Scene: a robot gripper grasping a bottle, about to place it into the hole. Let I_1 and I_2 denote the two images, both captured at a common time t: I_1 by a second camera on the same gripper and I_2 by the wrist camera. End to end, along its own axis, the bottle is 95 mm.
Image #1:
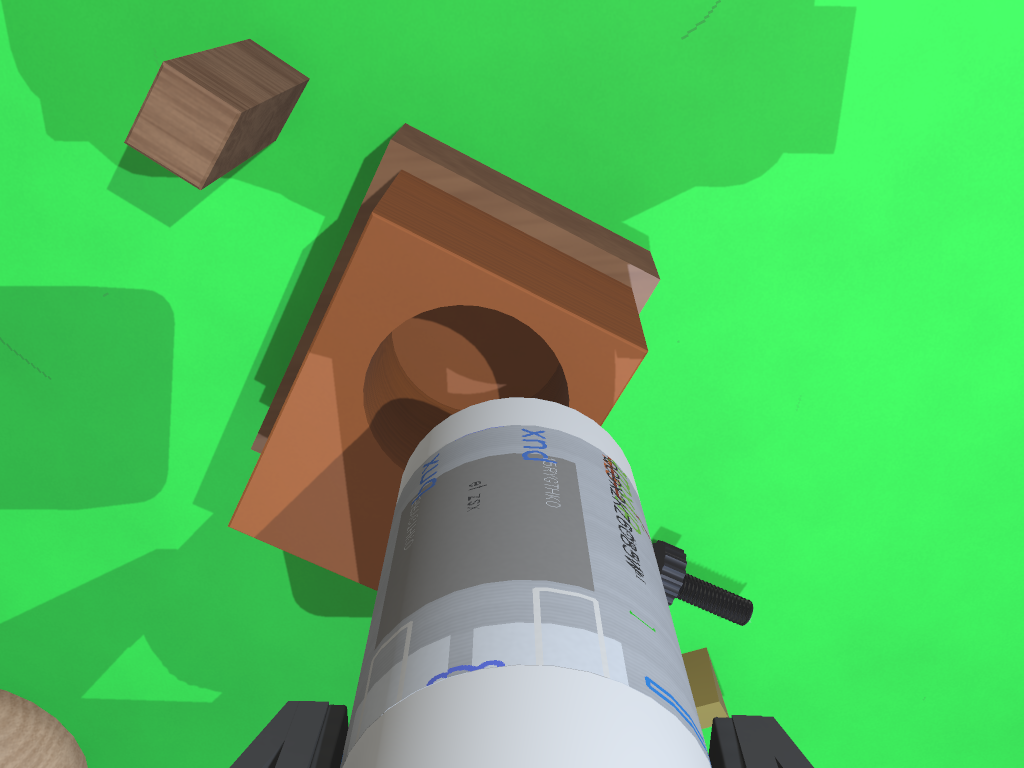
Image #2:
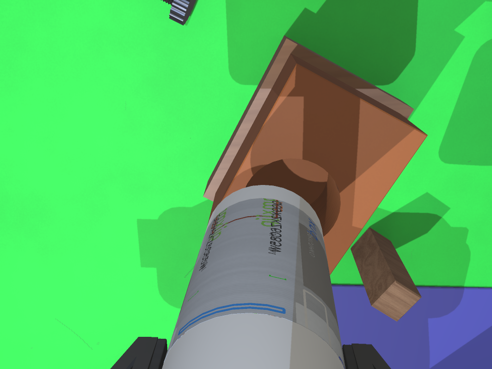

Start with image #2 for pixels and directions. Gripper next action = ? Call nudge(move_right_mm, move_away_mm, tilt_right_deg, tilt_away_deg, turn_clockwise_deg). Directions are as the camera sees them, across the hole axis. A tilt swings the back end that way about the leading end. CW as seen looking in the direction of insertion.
nudge(10.9, 4.0, 3, -1, 0)
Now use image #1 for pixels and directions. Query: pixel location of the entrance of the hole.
[465, 402]
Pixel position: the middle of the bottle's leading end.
[517, 500]
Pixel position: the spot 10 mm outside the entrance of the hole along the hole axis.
[461, 425]
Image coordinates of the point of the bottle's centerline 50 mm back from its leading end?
[523, 709]
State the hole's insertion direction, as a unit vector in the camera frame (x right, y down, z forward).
[0.03, -0.41, 0.91]
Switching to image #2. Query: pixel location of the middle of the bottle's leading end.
[264, 234]
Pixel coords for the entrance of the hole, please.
[290, 205]
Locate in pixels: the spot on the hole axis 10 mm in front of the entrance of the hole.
[292, 215]
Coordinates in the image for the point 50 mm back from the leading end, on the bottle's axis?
[257, 335]
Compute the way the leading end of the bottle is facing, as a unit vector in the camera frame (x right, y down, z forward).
[0.07, -0.39, 0.92]
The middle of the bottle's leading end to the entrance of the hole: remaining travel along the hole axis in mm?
32.1 mm
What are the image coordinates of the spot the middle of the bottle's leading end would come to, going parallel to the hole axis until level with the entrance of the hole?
[264, 198]
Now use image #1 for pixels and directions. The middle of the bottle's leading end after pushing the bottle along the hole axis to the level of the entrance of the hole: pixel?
[522, 416]
